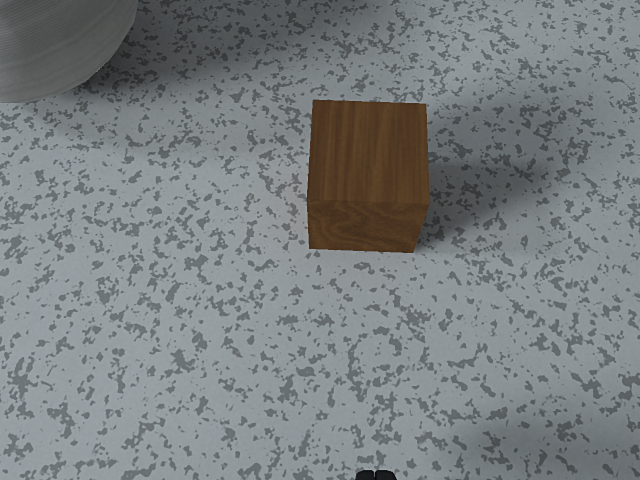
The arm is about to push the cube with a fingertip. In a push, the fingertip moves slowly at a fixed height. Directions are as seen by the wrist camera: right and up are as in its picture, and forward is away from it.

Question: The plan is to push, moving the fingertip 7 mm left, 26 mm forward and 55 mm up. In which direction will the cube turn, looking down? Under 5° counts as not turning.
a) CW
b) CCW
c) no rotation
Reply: a
